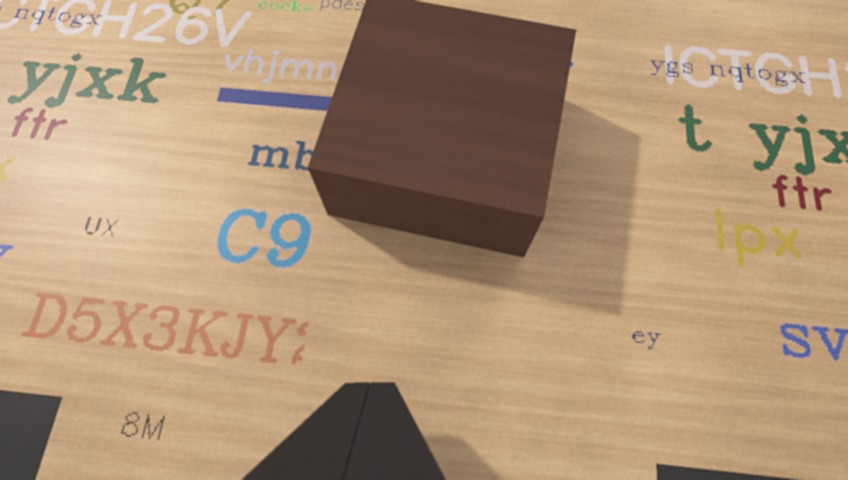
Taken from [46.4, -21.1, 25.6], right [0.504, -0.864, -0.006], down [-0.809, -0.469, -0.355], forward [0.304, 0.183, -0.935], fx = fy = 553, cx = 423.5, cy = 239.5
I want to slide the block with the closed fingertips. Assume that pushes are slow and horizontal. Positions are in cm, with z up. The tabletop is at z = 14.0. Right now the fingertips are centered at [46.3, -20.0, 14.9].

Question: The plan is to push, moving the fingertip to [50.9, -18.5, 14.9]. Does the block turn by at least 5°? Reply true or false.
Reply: false

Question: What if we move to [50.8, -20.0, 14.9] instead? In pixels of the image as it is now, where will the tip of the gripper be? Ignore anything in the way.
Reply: [486, 227]

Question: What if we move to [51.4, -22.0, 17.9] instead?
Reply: [640, 179]

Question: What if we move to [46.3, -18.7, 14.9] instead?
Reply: [314, 385]
